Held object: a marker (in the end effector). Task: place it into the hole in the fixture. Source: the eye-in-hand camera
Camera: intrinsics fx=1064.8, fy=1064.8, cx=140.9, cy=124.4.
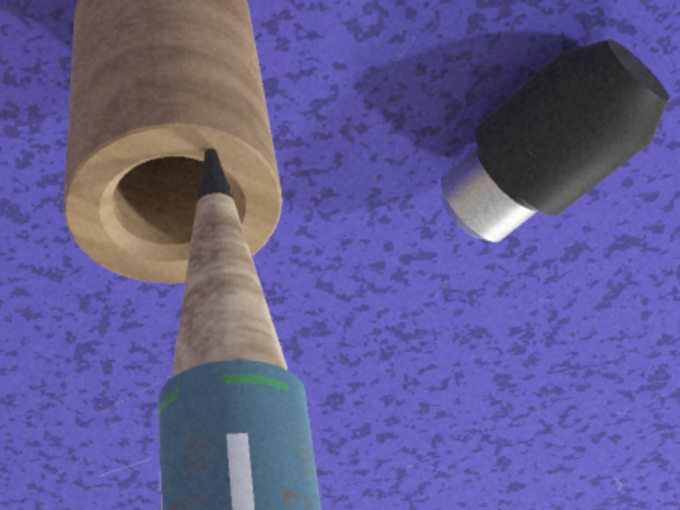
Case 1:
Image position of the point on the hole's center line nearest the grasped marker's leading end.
(172, 211)

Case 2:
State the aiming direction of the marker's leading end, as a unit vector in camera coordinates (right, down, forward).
[-0.02, -0.73, 0.68]

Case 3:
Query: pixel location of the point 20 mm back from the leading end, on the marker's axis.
(221, 275)

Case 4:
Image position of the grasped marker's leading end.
(210, 152)

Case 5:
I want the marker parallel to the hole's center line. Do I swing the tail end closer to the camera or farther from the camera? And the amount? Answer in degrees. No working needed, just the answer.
8° closer

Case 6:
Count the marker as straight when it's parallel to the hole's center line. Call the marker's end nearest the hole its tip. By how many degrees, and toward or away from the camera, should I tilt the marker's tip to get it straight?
8 degrees, away from the camera.

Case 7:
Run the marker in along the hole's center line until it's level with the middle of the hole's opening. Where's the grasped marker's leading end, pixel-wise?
(210, 151)

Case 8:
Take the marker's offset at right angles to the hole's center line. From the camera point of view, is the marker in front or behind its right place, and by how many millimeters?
In front, 10.3 mm

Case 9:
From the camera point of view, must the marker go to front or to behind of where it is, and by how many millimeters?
To behind, 10.3 mm

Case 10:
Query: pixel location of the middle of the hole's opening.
(172, 210)

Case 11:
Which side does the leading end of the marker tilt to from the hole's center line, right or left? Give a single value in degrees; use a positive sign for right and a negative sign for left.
1

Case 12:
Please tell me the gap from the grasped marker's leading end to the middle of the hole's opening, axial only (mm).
0.3

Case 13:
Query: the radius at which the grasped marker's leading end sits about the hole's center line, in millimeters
11.9
